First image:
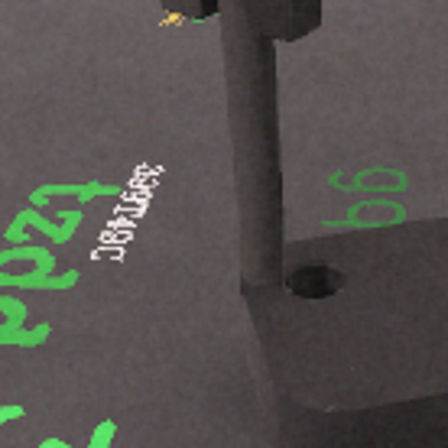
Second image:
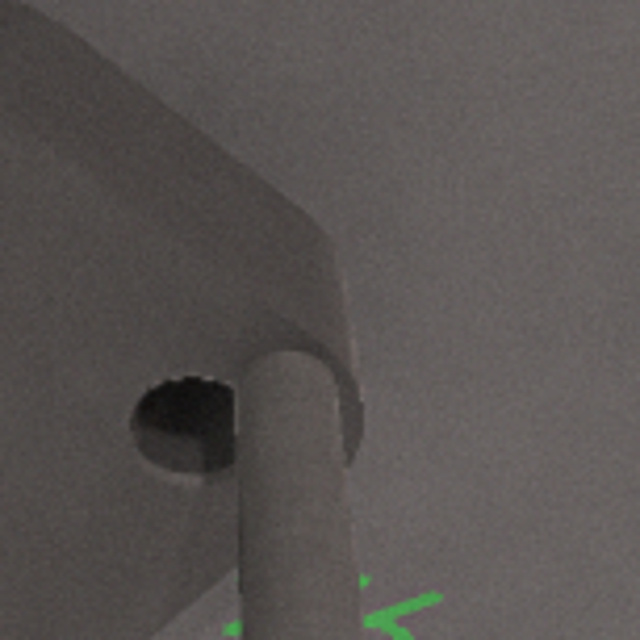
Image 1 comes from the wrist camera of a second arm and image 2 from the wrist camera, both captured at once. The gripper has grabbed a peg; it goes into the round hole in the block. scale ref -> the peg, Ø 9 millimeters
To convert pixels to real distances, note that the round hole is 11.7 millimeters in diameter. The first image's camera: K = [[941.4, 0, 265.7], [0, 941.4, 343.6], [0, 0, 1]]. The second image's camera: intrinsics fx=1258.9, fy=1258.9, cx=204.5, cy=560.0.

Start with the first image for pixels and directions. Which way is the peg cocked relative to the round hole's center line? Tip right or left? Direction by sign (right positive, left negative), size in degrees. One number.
0.0
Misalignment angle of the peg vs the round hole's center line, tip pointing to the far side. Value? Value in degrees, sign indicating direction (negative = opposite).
0.0
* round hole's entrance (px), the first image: [315, 278]
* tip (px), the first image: [264, 272]
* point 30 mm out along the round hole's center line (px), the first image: [311, 143]
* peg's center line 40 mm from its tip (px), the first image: [251, 83]
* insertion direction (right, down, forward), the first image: [0.06, 0.77, 0.64]
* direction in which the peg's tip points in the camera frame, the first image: [0.06, 0.77, 0.64]
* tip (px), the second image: [285, 393]
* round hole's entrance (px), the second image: [193, 433]
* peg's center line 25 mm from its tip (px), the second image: [300, 602]
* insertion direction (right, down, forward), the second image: [0.00, -0.71, 0.70]
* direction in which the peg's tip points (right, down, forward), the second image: [0.00, -0.71, 0.70]
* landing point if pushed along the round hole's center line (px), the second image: [284, 380]
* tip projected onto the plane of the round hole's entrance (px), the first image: [264, 279]
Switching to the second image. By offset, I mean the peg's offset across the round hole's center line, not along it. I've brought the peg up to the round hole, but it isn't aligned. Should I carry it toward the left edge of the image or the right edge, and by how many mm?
The left edge, 8 mm
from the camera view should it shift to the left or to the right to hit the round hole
to the left
